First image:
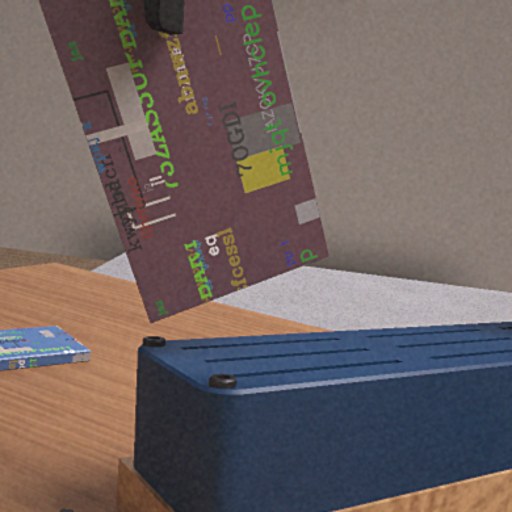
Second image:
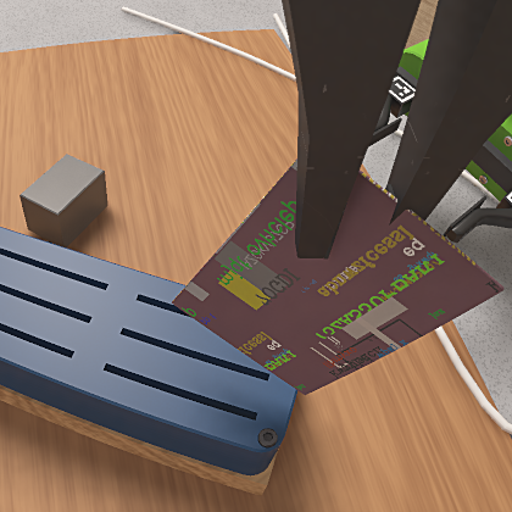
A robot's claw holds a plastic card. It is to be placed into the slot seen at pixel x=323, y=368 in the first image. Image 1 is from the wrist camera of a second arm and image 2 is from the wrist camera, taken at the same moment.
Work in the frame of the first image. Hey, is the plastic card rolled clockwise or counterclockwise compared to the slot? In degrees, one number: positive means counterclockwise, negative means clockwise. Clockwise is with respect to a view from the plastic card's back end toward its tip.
-9
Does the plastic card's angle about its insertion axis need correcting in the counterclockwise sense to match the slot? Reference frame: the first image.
Yes.
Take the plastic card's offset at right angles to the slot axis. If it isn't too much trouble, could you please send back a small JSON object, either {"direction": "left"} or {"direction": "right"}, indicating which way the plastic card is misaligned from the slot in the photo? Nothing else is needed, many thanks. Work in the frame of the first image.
{"direction": "left"}
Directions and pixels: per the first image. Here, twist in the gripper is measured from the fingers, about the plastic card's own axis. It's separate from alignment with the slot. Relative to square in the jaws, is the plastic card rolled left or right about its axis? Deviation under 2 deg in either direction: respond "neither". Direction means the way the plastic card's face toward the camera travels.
Left
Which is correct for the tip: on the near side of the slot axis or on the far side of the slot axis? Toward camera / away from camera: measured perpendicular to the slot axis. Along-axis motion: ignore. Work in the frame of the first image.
Far side
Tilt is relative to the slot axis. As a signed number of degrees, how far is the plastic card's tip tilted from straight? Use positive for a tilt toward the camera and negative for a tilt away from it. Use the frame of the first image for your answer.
-13°
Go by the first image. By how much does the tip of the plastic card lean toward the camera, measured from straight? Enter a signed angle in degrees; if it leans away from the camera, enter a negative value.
-13°
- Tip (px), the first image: (243, 288)
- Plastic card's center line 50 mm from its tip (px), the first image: (191, 103)
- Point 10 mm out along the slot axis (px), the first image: (326, 332)
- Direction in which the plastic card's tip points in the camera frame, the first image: [0.23, 0.90, 0.37]
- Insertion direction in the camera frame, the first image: [-0.08, 0.98, 0.17]
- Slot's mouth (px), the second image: (207, 318)
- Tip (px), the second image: (240, 350)
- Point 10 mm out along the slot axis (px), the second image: (208, 305)
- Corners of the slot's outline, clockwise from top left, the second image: (138, 293), (281, 337), (279, 343), (135, 300)
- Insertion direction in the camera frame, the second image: [0.00, 0.62, 0.78]
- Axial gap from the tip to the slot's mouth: 1.9 cm
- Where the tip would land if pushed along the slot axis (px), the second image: (235, 373)
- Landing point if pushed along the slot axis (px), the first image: (239, 356)
